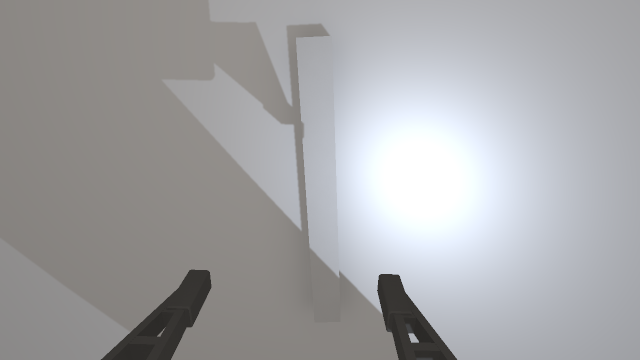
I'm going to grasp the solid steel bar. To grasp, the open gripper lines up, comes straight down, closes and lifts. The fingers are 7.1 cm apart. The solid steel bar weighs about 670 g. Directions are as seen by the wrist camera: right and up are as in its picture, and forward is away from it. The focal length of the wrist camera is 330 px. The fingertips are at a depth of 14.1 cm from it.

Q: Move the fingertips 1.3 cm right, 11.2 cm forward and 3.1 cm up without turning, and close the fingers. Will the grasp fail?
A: No.
